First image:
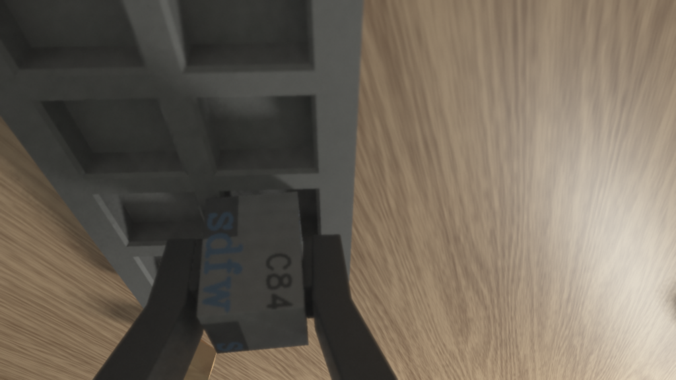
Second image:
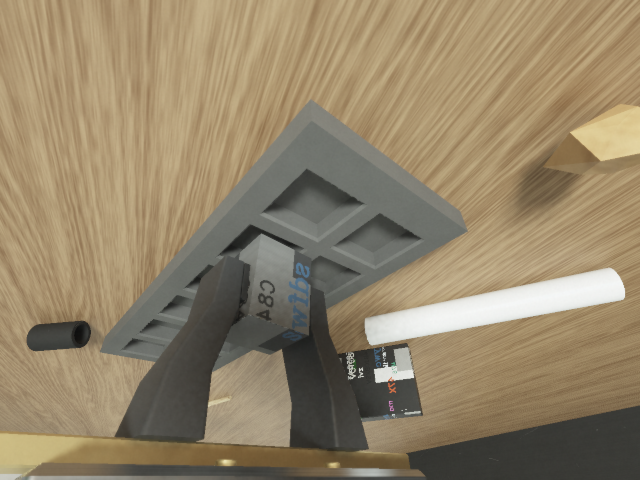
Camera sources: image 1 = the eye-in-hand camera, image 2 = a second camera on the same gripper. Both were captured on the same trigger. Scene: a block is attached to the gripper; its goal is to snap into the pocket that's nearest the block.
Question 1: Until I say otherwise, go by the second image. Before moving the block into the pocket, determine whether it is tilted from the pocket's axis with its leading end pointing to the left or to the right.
right
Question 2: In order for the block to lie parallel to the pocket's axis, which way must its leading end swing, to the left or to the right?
left
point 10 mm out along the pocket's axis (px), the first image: (272, 247)
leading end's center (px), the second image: (270, 259)
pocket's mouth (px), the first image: (274, 217)
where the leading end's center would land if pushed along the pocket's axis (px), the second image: (270, 258)
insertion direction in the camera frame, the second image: [-0.04, -0.80, 0.60]
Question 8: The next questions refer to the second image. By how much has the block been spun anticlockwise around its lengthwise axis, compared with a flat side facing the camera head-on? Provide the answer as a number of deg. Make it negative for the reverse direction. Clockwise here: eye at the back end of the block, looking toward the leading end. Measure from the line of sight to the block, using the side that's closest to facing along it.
-30
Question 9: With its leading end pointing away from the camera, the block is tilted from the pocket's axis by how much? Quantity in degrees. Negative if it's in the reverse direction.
2
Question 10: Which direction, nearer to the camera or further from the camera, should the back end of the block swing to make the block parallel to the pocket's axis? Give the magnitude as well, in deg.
further, 2°
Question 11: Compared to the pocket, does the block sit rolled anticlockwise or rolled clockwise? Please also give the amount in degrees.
0°
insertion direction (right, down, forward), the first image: [-0.04, -0.80, 0.60]
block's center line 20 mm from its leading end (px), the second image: (264, 301)
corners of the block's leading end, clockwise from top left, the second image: (229, 261), (261, 233), (311, 258), (277, 282)
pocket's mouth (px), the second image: (261, 253)
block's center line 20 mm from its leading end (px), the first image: (257, 281)
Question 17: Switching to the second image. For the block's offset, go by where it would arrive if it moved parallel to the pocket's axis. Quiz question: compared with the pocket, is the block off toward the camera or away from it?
Away from it
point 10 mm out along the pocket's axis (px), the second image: (259, 274)
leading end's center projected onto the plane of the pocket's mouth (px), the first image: (257, 217)
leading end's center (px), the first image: (257, 220)
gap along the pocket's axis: 1 mm
